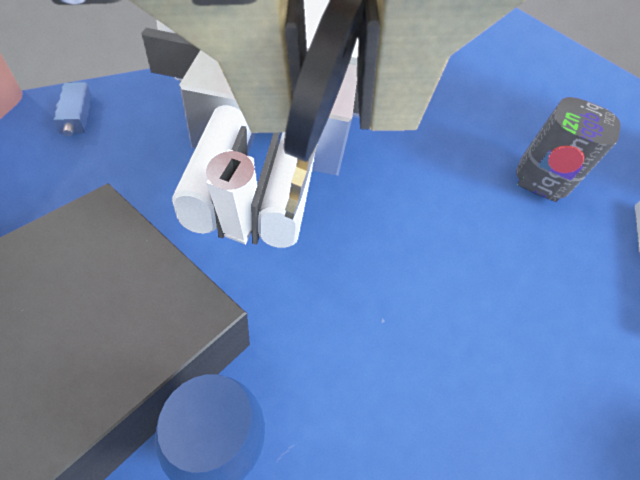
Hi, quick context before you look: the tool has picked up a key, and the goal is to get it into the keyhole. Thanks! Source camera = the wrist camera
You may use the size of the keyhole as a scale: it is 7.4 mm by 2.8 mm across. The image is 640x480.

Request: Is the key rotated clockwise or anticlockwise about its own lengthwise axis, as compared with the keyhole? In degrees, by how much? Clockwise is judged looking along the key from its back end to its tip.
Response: Anticlockwise, 2°
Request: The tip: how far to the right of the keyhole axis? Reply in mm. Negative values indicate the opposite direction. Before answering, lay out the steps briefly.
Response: Tip at (290, 214), keyhole at (230, 170)
Gap along the axis ≈ 10.2 mm
Pushed straight in, it lands at (290, 235)
Its miss has a component of 50.8 px to the right
Scale that way ≈ 3.92 px/mm
Offset = 50.8 / 3.92 = 13.0 mm
Final answer: 13.0
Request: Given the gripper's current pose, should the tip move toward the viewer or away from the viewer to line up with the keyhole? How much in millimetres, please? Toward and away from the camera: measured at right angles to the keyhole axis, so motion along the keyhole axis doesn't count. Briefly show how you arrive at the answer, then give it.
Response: Tip at (290, 214), keyhole at (230, 170)
Gap along the axis ≈ 10.2 mm
Pushed straight in, it lands at (290, 235)
Its miss has a component of 71.5 px toward the viewer
Scale that way ≈ 3.31 px/mm
Offset = 71.5 / 3.31 = 21.6 mm
Final answer: Away, 21.6 mm
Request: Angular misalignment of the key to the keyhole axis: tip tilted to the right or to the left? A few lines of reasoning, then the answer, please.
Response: Tip at (290, 214)
30 mm back along its center line: (314, 122)
If it were straight, that would be at (291, 116)
The difference has a component of 21.8 px to the right
At about 6.47 px/mm, that's 21.8 / 6.47 = 3.4 mm
Its back end leans asin(3.4 / 30) = 7° that way, so its tip points to the left
Final answer: Left
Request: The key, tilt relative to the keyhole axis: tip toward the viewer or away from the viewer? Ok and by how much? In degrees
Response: Away, 3°
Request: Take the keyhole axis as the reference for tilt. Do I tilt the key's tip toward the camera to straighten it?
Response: Yes.
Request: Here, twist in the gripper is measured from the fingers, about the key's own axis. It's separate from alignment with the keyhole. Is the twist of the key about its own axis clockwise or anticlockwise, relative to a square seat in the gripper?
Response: Clockwise
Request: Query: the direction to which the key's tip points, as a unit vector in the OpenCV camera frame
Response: [-0.20, 0.41, 0.89]
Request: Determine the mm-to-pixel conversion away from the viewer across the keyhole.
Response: 3.0
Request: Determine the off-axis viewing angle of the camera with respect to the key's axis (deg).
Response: 29°
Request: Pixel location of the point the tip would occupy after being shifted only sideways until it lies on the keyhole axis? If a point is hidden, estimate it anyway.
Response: (224, 144)
